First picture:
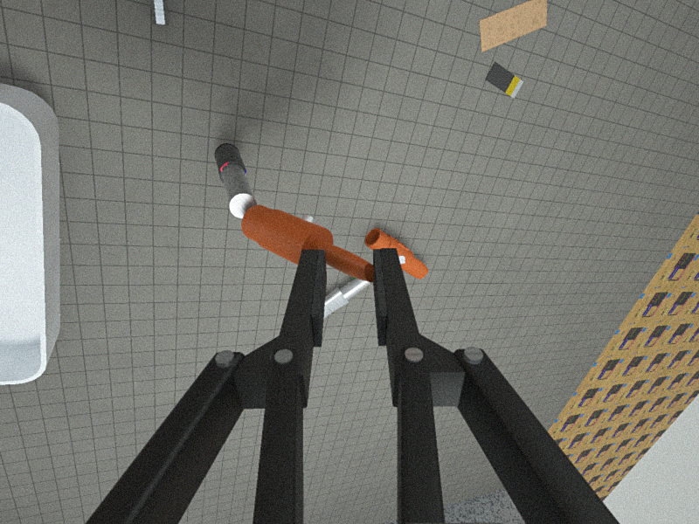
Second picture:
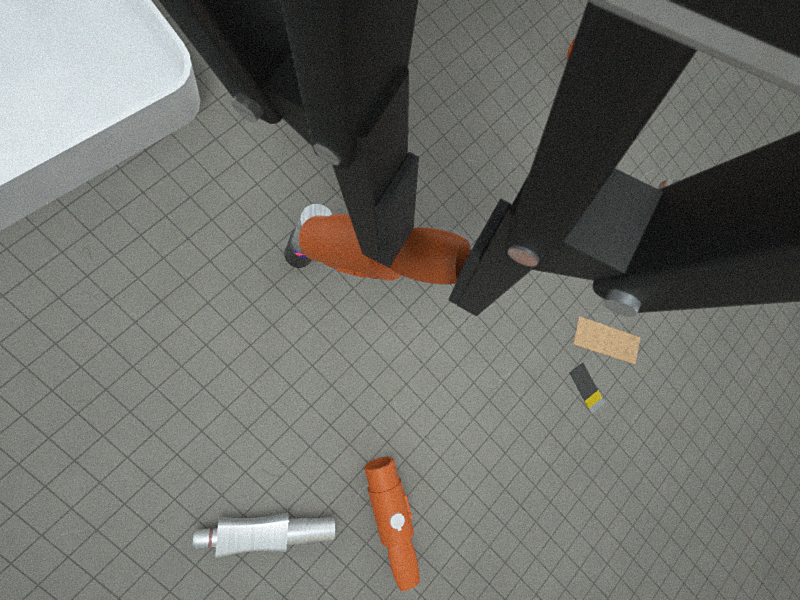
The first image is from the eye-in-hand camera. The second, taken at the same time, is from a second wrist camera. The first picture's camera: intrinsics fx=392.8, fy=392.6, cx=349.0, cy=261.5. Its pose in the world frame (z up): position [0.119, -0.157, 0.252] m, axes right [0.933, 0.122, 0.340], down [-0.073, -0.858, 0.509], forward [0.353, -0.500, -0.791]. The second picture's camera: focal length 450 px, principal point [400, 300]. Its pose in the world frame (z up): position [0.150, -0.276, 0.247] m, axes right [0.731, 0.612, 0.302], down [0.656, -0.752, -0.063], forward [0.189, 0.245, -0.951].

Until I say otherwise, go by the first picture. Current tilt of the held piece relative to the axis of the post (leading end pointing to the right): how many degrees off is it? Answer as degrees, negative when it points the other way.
-29
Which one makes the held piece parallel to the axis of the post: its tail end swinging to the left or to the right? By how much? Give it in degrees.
left, 29 degrees
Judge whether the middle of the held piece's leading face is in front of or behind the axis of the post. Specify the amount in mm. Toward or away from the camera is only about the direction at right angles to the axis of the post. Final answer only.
behind, 7 mm
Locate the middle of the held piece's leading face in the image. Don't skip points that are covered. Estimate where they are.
[256, 222]
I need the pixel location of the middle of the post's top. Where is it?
[243, 206]
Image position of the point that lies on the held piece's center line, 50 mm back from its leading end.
[334, 257]
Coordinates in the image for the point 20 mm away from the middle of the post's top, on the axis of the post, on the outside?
[249, 225]
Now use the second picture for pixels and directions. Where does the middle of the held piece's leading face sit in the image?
[318, 238]
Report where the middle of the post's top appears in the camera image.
[317, 219]
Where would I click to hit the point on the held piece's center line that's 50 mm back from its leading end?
[413, 253]
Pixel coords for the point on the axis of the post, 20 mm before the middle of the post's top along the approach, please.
[325, 205]
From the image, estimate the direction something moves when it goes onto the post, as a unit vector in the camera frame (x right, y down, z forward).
[-0.30, 0.06, 0.95]
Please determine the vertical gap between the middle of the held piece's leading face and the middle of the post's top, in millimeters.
5 mm
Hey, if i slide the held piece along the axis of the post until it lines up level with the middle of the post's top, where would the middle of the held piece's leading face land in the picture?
[317, 240]
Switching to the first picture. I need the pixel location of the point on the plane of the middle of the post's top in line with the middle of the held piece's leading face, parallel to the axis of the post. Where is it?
[254, 217]
